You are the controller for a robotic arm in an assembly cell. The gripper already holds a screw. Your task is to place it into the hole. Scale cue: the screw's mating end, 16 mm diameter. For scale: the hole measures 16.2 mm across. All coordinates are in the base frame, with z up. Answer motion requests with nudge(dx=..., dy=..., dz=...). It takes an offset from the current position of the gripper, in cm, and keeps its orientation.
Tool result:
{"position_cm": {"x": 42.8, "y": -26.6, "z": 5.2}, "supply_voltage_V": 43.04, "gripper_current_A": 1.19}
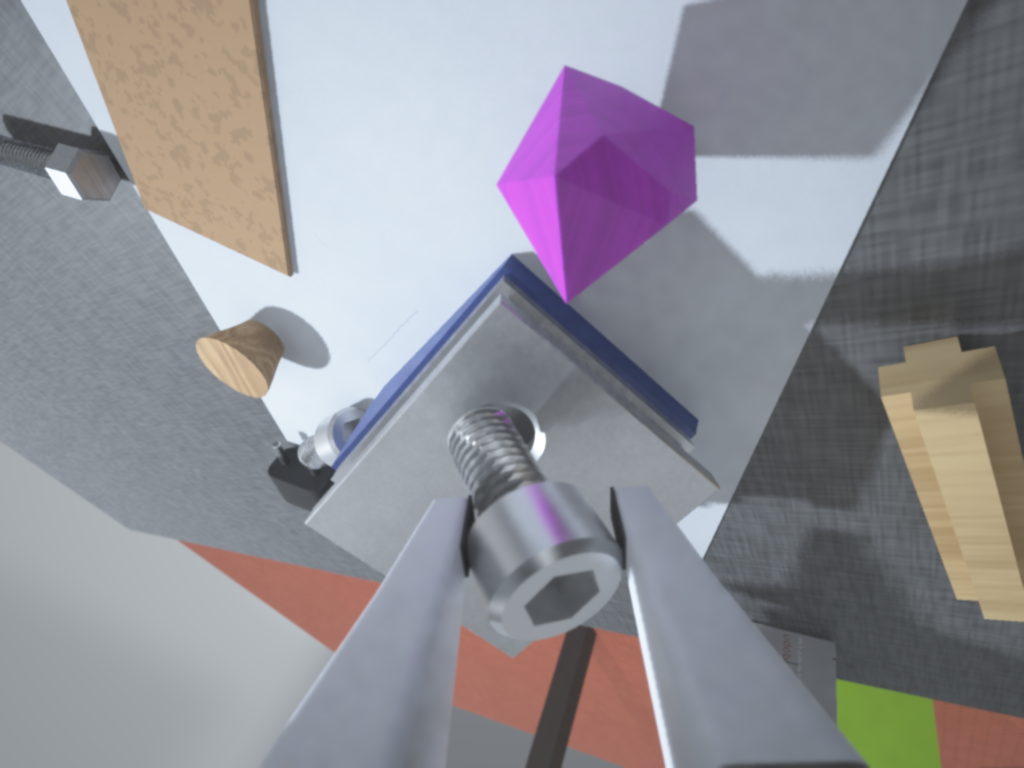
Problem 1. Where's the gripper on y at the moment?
-26.6
